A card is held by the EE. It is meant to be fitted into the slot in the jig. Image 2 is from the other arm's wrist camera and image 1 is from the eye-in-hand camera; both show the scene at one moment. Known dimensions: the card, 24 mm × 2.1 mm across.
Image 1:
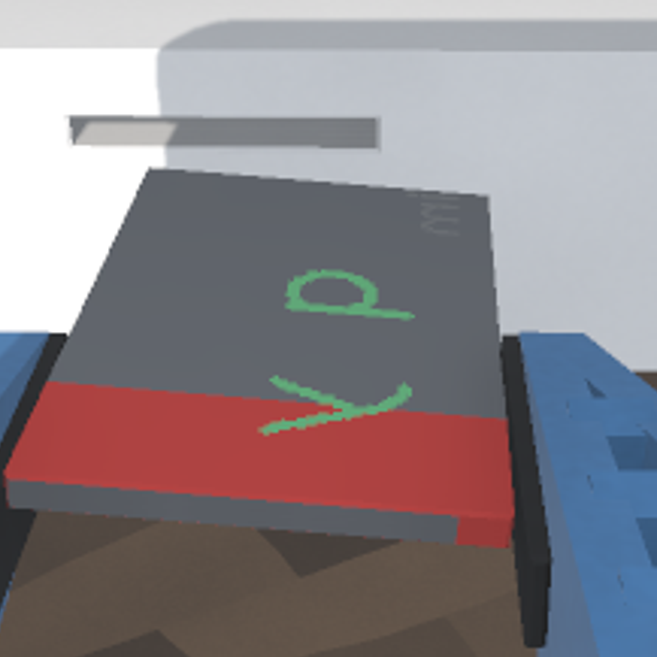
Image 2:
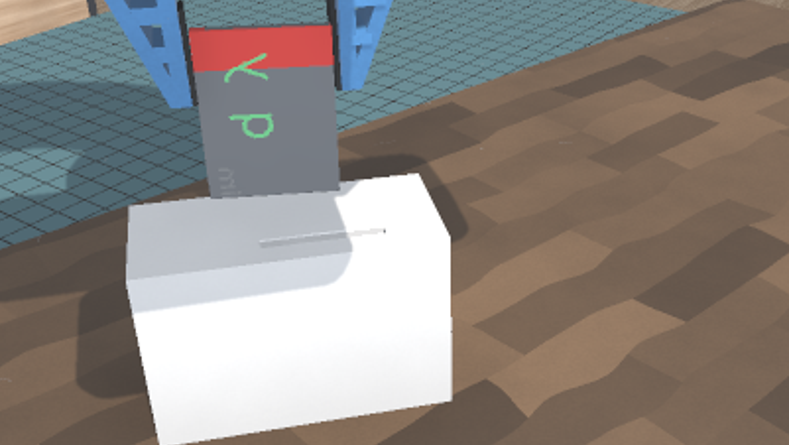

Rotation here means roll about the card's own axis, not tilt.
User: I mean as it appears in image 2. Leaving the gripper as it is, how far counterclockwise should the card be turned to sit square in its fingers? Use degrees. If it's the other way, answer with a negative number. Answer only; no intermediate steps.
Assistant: 5
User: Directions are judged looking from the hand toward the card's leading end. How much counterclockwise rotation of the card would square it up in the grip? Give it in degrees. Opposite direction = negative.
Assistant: 5
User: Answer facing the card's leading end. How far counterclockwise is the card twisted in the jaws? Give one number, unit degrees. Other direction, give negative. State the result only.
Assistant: 5
